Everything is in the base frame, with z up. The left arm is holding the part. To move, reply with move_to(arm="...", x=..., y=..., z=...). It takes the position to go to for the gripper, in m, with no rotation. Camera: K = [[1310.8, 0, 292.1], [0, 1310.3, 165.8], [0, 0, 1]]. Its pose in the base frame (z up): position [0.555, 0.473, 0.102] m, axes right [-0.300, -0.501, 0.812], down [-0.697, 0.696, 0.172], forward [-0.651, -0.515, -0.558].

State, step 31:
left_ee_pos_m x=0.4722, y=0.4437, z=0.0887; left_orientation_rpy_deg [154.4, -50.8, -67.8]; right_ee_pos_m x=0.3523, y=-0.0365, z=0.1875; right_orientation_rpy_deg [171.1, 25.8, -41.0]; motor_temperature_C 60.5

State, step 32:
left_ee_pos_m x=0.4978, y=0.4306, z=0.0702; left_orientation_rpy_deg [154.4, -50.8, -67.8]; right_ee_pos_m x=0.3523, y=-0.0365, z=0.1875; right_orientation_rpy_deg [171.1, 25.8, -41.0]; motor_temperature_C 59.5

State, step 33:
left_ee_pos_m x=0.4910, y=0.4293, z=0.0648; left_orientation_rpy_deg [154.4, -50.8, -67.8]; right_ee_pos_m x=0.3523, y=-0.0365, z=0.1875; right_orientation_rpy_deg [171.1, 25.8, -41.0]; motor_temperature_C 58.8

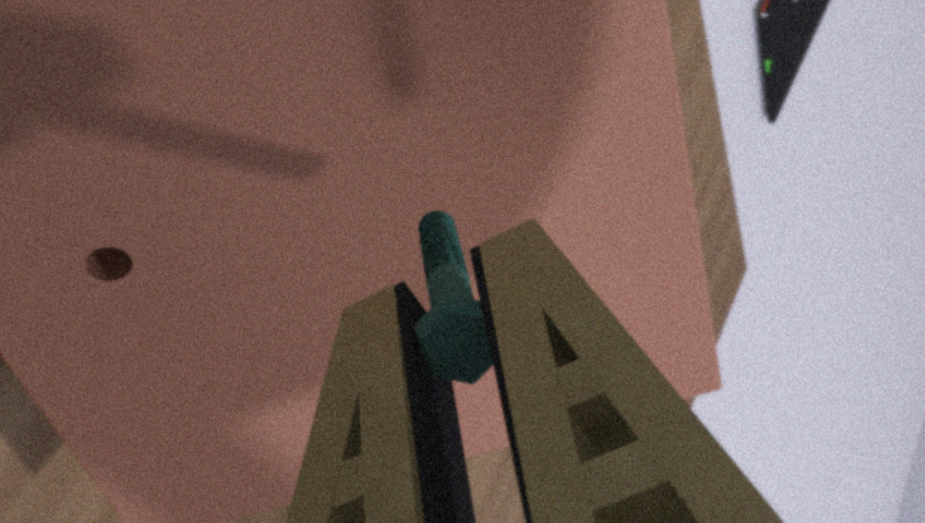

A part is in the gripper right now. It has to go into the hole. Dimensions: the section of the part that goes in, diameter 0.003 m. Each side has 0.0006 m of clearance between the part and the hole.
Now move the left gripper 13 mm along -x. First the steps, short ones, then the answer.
Now at x=0.4910, y=0.4293, z=0.0648
Move by x=-0.0130, y=0.0000, z=0.0000
x: 0.4910 - 0.0130 = 0.4780
y: 0.4293 + 0.0000 = 0.4293
z: 0.0648 + 0.0000 = 0.0648
Final answer: move_to(arm="left", x=0.4780, y=0.4293, z=0.0648)
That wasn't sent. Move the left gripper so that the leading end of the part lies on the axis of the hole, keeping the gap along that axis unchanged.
move_to(arm="left", x=0.4896, y=0.4466, z=0.0423)
